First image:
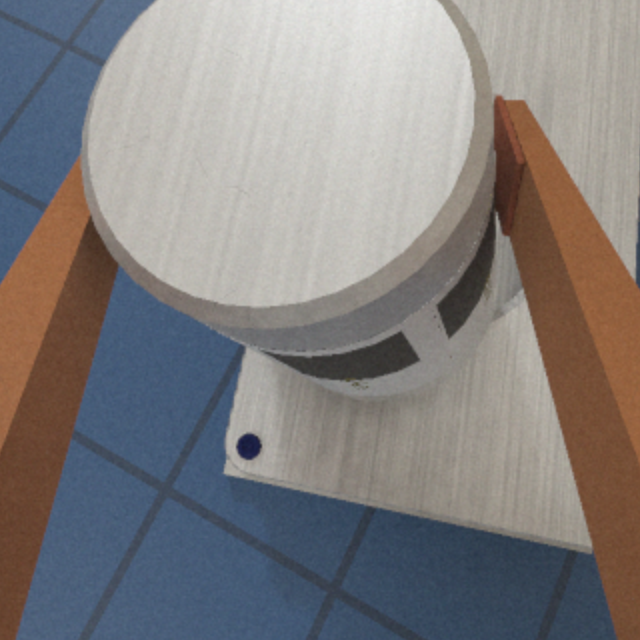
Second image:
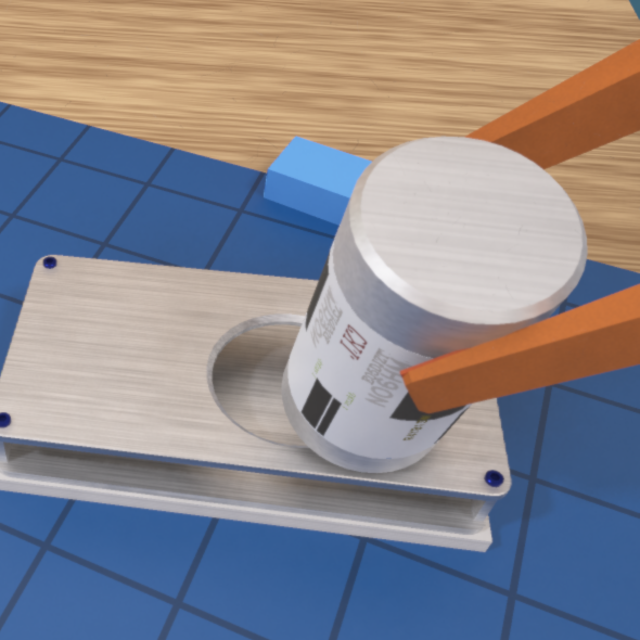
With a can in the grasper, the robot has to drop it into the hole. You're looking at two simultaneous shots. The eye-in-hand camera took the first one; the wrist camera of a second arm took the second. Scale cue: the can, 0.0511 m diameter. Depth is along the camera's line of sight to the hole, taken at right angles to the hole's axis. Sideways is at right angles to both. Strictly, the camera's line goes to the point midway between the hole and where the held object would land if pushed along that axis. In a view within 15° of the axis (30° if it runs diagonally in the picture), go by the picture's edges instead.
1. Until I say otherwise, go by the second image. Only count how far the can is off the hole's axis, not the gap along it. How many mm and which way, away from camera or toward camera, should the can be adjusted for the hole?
5.5 mm away from the camera.

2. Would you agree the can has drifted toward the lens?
Yes

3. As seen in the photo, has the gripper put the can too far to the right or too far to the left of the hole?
It has put it too far to the right.

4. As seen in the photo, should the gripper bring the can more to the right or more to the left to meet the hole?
It should bring it more to the left.

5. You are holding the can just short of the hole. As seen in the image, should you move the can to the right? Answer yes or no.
No

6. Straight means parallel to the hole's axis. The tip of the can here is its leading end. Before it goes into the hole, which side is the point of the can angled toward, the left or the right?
It's angled toward the left.

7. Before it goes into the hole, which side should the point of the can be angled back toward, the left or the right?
It should be angled back toward the right.

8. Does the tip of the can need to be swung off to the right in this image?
Yes.

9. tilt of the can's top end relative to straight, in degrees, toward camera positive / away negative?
+11°
